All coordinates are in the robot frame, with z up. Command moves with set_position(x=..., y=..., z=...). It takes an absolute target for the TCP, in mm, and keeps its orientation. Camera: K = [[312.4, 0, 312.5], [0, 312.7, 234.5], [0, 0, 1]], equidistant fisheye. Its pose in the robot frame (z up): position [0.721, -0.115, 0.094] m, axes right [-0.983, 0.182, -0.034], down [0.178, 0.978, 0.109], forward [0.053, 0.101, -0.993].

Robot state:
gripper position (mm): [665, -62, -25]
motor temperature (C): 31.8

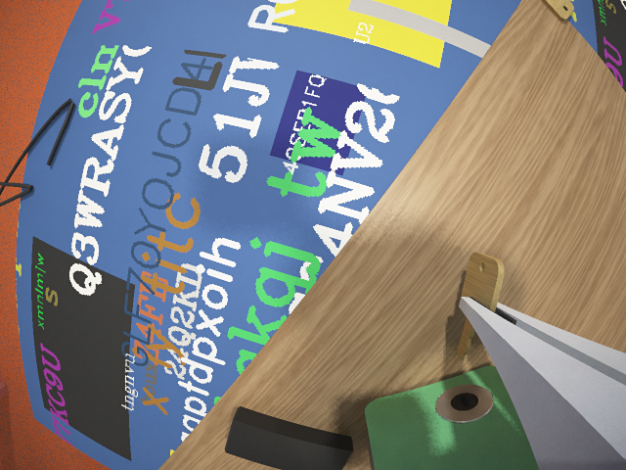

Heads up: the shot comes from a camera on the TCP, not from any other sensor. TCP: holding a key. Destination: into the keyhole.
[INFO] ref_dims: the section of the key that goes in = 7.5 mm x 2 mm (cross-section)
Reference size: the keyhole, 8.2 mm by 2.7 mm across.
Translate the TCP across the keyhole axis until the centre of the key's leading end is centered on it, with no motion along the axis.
set_position(x=665, y=-62, z=-22)

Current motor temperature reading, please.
31.8 C
